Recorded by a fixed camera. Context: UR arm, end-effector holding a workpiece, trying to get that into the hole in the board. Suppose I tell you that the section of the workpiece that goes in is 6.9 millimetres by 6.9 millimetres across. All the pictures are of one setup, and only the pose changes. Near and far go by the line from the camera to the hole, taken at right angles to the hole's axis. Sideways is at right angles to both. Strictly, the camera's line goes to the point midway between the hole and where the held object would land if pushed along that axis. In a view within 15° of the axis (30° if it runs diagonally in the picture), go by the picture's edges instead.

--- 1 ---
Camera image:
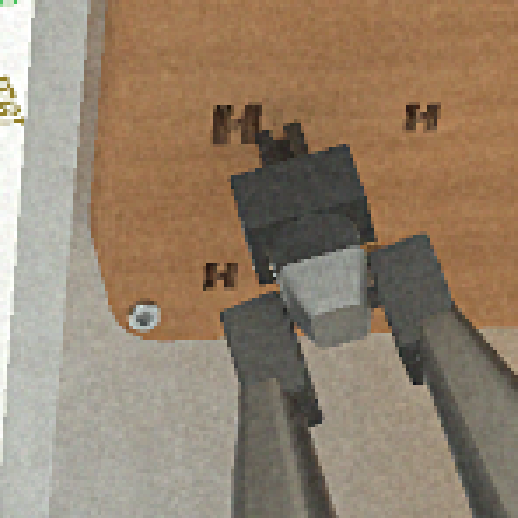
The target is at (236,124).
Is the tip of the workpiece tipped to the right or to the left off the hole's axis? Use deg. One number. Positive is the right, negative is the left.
0
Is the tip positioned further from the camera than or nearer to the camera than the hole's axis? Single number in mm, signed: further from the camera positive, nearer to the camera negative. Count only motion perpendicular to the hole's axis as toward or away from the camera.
5.6
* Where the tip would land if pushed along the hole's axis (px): (280,142)

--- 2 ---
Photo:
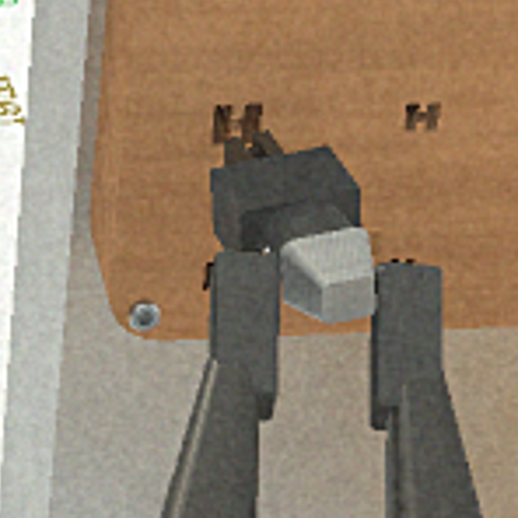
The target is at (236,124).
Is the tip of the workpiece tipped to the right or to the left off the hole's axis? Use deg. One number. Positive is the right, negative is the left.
-9
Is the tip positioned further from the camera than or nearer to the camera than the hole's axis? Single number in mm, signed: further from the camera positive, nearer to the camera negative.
0.0
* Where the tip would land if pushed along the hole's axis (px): (236,124)

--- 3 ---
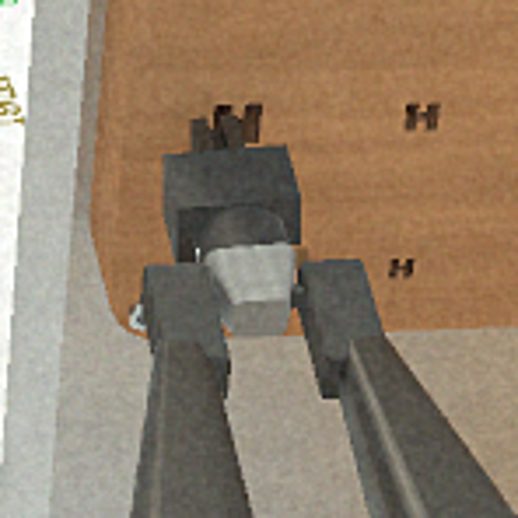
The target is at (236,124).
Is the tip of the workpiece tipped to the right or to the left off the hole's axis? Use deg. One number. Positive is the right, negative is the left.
2
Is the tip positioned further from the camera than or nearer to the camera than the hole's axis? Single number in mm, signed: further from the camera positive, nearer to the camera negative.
-1.9
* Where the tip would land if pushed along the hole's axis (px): (209,122)

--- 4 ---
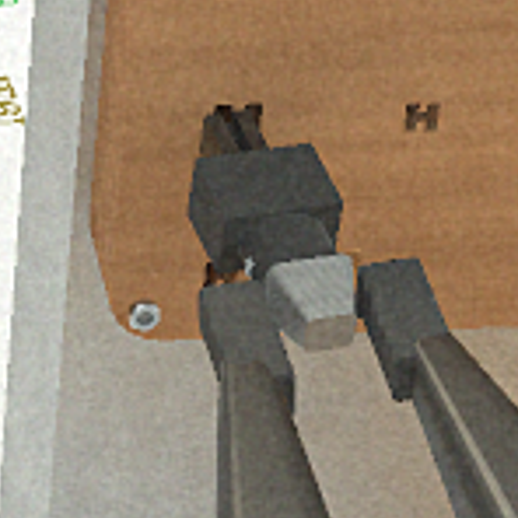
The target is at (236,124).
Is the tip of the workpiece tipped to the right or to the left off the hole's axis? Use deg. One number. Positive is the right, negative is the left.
-7
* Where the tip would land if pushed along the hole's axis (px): (221,125)

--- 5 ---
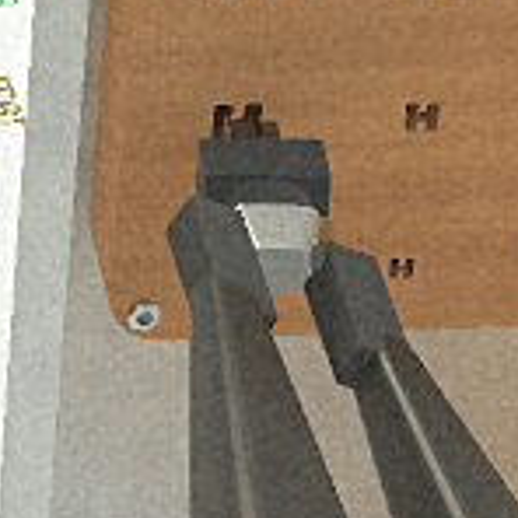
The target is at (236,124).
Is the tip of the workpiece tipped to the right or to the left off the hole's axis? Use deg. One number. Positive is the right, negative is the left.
3
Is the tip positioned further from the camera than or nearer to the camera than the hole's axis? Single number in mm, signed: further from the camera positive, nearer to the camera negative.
1.6
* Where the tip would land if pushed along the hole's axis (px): (248,130)

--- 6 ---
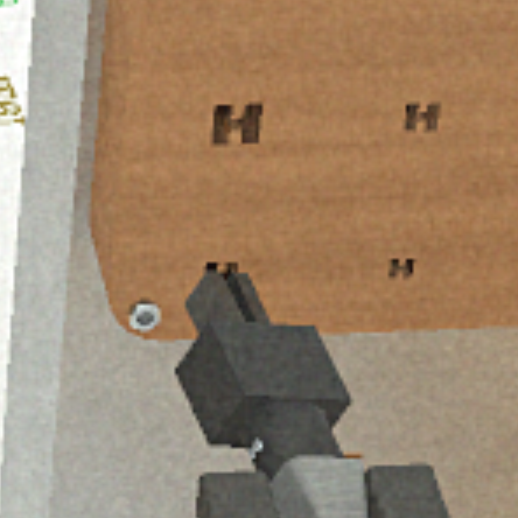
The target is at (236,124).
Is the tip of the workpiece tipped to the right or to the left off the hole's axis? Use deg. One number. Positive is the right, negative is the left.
-7
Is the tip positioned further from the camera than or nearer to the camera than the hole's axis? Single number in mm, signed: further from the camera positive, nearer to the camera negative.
-7.2
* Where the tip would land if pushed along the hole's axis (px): (161,106)

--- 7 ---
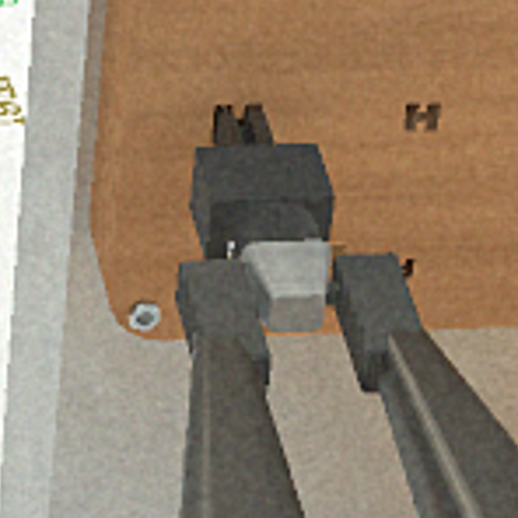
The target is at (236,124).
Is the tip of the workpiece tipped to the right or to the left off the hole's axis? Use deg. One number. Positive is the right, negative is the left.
0
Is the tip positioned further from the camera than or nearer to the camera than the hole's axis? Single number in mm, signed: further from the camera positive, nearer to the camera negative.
0.0
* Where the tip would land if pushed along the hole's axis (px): (236,124)

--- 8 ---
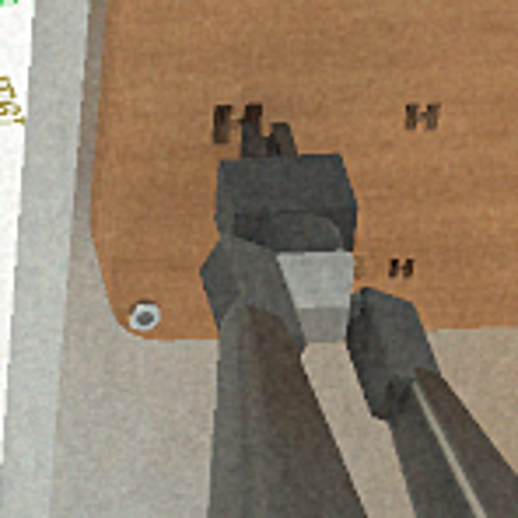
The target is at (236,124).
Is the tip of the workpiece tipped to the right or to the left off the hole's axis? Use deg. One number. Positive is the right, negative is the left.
0
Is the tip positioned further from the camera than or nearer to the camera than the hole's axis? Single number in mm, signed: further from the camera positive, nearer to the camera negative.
3.3
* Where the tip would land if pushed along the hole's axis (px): (261,135)
